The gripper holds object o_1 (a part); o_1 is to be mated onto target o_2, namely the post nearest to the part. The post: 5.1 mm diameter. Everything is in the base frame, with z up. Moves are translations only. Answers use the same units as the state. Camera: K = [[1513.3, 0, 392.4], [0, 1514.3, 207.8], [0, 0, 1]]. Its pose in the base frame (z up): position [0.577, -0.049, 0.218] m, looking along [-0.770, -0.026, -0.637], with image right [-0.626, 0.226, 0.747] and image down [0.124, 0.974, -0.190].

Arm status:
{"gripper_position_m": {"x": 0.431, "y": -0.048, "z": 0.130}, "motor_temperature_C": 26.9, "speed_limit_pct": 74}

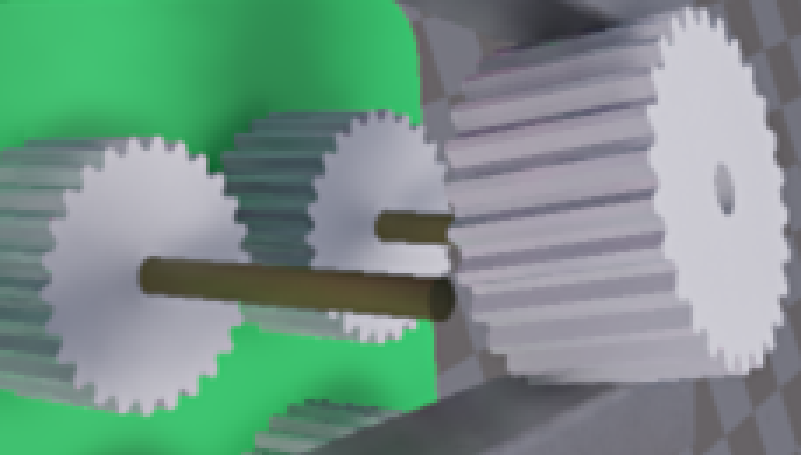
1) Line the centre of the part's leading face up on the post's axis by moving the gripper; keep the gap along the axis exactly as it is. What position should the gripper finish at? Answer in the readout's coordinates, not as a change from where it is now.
{"x": 0.432, "y": -0.039, "z": 0.128}
